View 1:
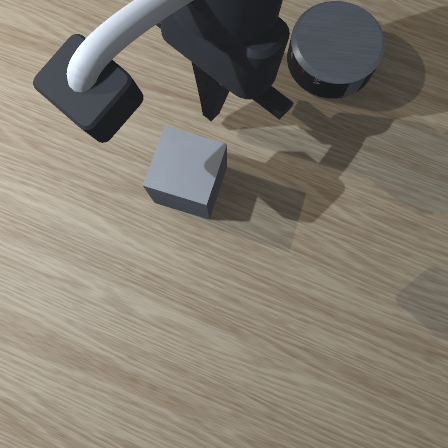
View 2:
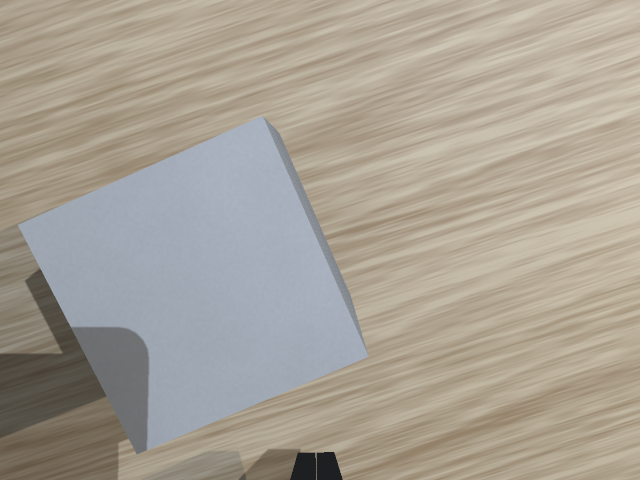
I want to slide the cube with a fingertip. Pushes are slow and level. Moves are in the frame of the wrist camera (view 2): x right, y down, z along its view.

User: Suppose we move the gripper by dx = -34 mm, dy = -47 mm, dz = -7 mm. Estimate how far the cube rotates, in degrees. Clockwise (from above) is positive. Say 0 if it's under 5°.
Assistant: 29

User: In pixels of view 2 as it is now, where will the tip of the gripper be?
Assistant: [184, 299]

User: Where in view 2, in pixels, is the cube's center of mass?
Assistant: [219, 267]

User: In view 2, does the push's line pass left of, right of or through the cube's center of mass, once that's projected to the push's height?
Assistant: Left of it
